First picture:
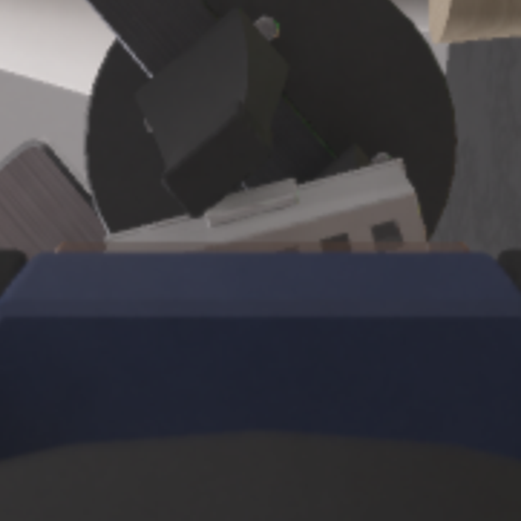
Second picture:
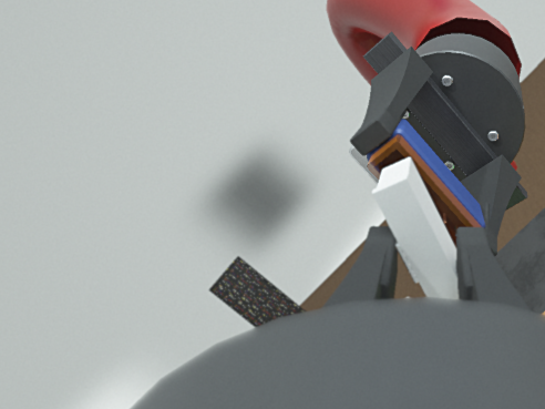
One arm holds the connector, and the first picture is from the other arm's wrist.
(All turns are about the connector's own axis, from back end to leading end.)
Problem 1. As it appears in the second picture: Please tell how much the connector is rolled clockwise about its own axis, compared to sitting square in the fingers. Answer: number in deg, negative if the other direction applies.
-26
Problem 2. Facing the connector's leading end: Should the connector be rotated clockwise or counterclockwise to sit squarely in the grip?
counterclockwise
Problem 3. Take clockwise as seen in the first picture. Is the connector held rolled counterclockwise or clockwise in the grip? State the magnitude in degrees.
clockwise, 26°
